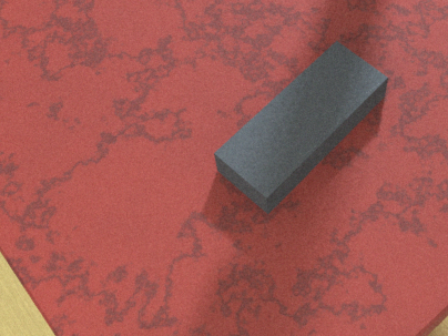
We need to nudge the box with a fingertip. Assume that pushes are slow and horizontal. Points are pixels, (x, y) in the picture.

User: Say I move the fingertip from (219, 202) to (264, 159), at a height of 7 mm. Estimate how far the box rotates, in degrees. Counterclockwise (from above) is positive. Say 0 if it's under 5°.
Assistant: 0
